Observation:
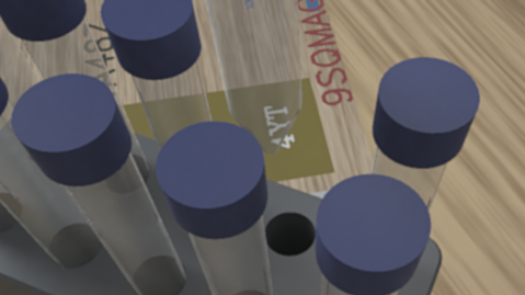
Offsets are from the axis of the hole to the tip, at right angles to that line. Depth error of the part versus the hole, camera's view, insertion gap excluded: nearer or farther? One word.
nearer
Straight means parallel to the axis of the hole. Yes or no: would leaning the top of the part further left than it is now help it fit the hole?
no
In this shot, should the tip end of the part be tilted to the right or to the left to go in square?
It should be tilted to the left.
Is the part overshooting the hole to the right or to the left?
left
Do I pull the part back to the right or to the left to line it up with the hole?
right
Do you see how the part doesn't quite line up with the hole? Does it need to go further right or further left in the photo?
It needs to go further right.
